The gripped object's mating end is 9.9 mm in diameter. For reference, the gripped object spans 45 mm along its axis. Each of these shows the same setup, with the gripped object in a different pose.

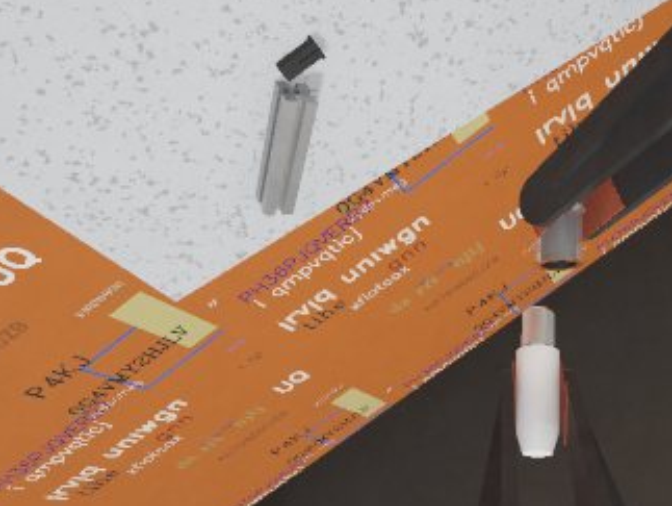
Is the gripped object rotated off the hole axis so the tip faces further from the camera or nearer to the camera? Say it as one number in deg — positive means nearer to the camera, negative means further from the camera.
-15
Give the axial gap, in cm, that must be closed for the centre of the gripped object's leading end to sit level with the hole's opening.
1.25 cm

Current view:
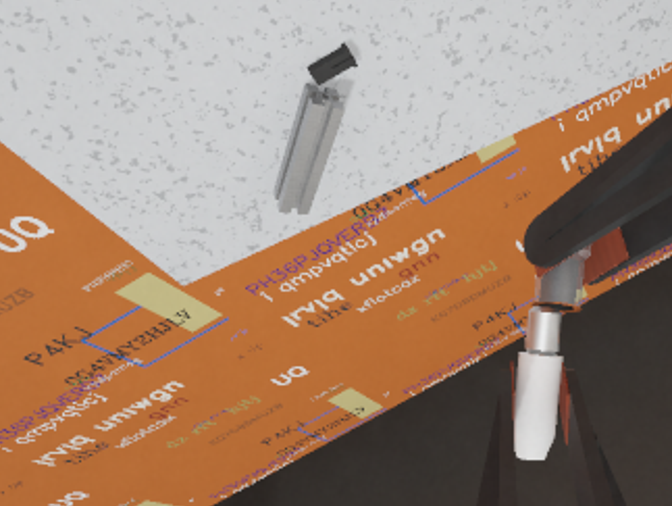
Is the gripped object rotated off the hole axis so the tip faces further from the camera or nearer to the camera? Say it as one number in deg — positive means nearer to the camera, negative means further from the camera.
10
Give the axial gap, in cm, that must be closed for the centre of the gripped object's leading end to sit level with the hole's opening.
0.07 cm

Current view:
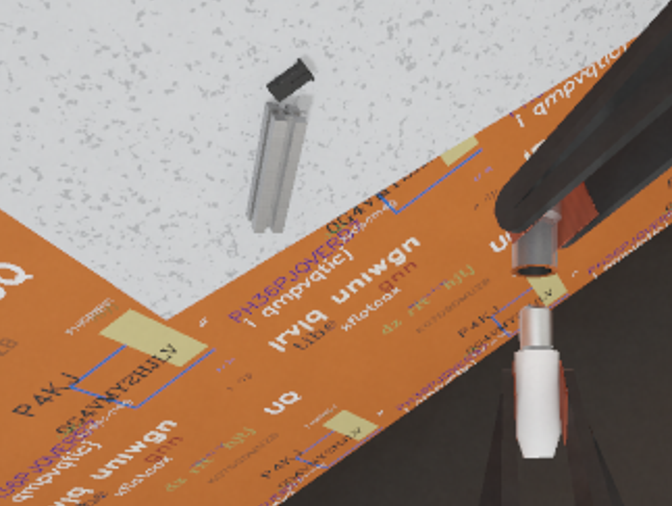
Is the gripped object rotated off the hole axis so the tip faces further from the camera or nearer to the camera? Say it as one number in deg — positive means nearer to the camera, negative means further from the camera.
0
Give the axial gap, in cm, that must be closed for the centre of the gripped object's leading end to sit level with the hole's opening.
1.12 cm

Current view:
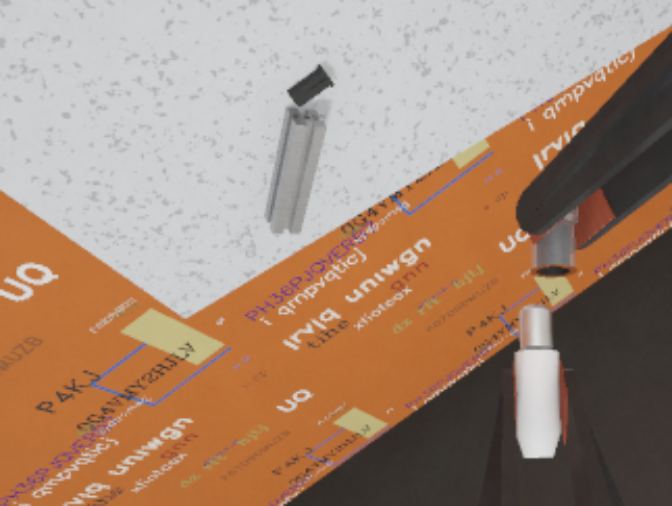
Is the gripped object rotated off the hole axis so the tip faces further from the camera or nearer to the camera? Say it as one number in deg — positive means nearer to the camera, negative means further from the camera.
0
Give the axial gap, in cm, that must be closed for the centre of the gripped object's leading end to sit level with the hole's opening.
1.35 cm

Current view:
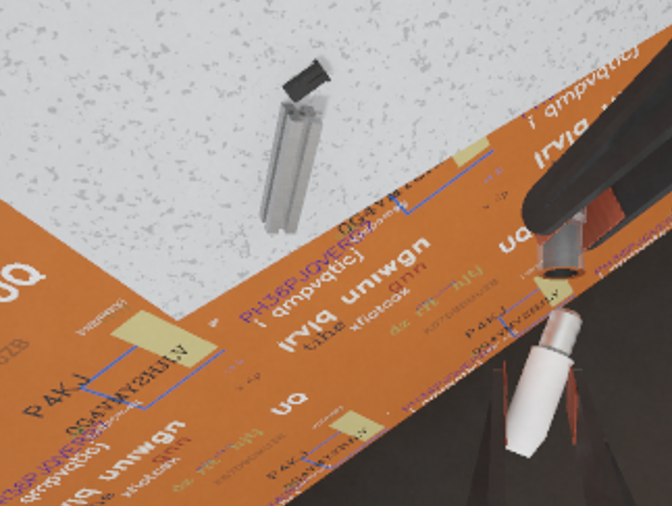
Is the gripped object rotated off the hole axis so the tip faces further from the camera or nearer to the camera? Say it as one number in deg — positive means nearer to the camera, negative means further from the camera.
-2
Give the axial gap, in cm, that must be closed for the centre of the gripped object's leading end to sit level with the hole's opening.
1.21 cm

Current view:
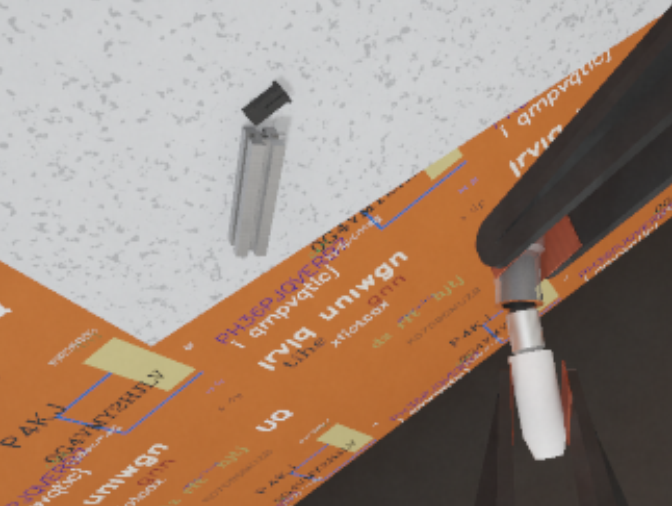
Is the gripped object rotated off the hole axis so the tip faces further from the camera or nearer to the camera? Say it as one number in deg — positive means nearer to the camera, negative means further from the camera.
3
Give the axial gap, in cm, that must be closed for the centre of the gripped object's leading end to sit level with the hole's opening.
0.07 cm

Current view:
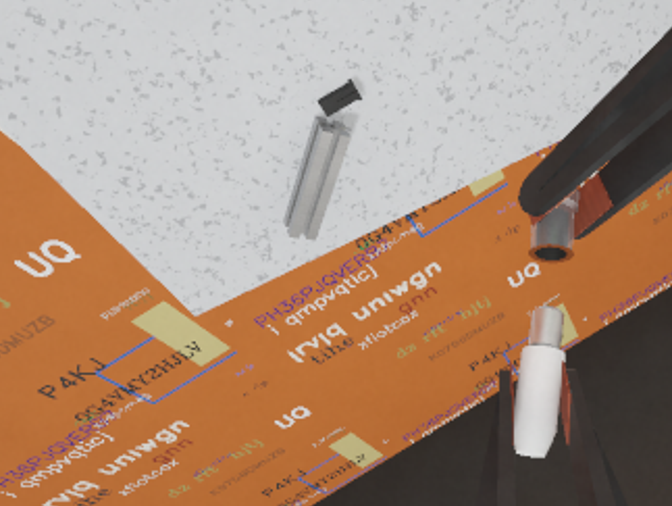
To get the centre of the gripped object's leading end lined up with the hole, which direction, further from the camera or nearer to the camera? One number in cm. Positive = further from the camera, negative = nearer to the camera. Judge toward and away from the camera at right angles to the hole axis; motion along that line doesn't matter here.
0.89
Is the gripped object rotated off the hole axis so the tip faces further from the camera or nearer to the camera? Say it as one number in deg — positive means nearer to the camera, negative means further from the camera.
-3
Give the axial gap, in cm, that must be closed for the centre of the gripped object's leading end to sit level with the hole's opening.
2.27 cm

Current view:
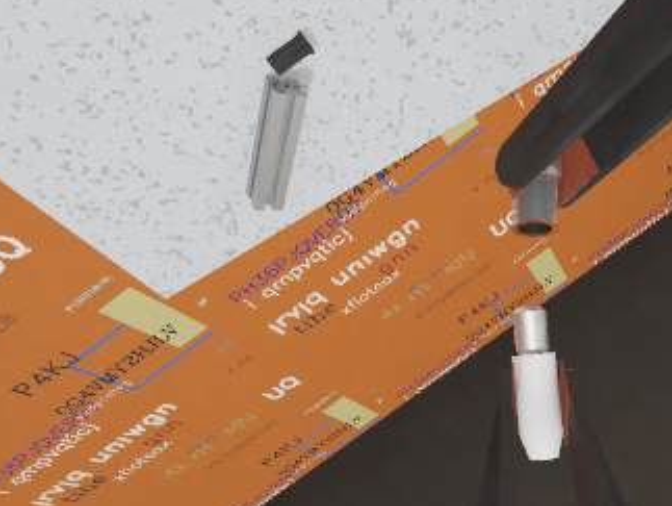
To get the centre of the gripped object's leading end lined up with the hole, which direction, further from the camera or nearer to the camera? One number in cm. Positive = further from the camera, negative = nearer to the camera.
0.09
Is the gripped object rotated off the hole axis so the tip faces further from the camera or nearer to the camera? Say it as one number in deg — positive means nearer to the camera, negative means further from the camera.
10
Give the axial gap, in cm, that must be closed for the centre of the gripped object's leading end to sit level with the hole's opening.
2.45 cm
